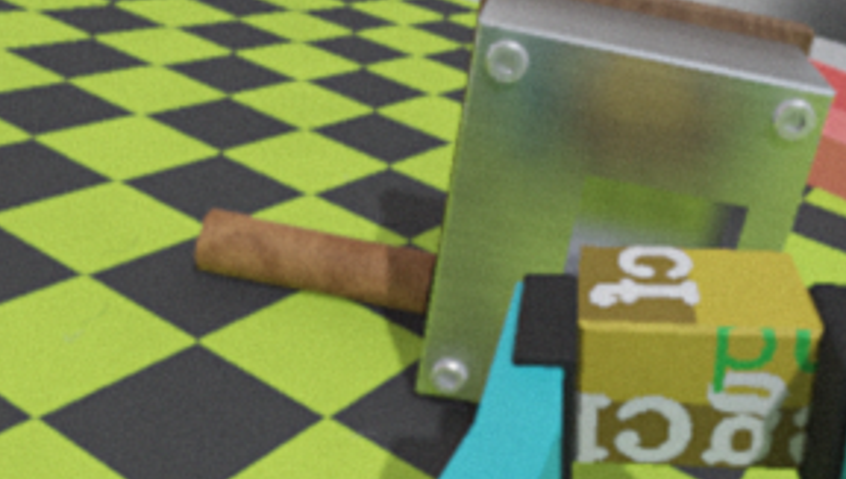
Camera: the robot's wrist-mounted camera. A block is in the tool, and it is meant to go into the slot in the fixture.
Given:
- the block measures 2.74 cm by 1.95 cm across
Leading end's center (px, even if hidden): [679, 311]
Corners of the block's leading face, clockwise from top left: [585, 248], [783, 254], [768, 372], [580, 365]
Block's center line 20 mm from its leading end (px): [693, 397]
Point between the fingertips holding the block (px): [685, 361]
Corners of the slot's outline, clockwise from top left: [585, 174], [749, 207], [718, 310], [561, 279]
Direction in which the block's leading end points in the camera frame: [0.04, -0.39, 0.92]
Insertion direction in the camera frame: [0.04, -0.39, 0.92]
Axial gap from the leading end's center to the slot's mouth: 34.4 mm
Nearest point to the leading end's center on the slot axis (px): [668, 352]
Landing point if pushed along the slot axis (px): [661, 209]

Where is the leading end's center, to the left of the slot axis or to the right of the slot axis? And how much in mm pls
Right, 2.2 mm

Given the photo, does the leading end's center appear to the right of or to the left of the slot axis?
Right

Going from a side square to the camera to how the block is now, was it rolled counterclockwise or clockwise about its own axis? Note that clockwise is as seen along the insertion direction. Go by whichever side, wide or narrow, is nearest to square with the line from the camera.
Clockwise

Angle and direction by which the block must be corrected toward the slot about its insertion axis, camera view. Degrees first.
10° clockwise

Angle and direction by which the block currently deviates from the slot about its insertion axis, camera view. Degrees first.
10° counterclockwise

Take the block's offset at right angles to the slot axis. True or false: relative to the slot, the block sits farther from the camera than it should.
False

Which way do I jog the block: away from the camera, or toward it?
away
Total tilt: 0°
